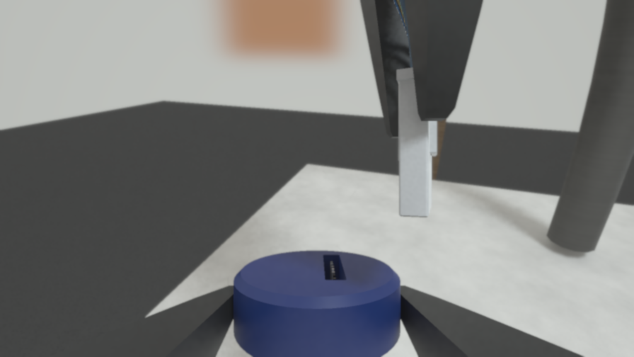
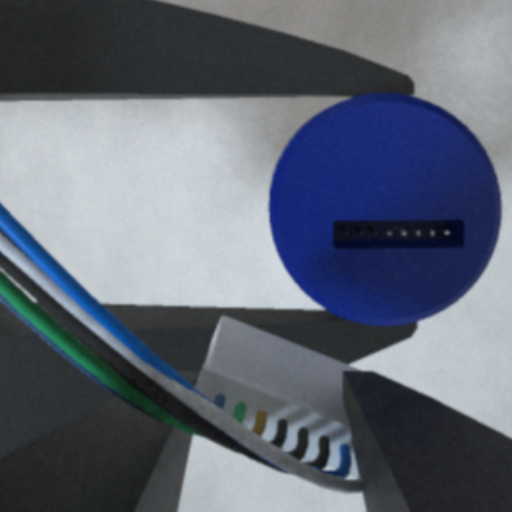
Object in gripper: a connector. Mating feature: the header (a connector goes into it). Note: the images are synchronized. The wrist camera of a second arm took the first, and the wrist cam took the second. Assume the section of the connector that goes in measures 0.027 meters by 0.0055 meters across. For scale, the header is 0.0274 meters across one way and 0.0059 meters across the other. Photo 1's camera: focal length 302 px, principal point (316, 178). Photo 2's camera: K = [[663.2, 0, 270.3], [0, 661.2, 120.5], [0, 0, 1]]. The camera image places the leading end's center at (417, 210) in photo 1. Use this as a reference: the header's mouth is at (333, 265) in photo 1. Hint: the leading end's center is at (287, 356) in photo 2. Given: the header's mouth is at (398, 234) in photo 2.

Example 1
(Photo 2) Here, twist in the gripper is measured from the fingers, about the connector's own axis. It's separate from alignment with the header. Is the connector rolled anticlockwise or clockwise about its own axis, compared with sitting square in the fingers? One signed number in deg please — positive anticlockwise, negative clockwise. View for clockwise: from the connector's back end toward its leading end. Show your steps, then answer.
Across its leading end, its midline runs from (216, 328) to (357, 384)
Square in the fingers, that would run from (211, 357) to (363, 356)
So it's rolled about 22° clockwise
Answer: -22

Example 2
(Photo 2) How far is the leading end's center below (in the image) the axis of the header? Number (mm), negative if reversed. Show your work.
Leading end at (287, 356), header at (398, 234)
Gap along the axis ≈ 19.8 mm
Pushed straight in, it lands at (284, 324)
Its miss has a component of 90.5 px toward the bottom of the picture
Scale that way ≈ 4.82 px/mm
Offset = 90.5 / 4.82 = 18.8 mm
Answer: 18.8

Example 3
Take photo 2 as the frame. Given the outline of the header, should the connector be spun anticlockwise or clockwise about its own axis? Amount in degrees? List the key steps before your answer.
Across its leading end, its midline runs from (216, 328) to (357, 384)
Matched to the header, that would run from (211, 357) to (363, 356)
So it's rolled about 22° clockwise
Answer: 22 deg anticlockwise
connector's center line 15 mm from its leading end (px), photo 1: (417, 146)
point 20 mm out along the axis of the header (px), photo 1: (333, 201)
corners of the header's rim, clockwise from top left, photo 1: (322, 254), (339, 254), (346, 280), (324, 280)
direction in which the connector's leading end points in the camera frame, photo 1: [0.00, 1.00, 0.00]
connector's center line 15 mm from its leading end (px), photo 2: (289, 389)
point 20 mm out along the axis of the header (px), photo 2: (420, 251)
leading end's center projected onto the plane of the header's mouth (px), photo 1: (417, 294)
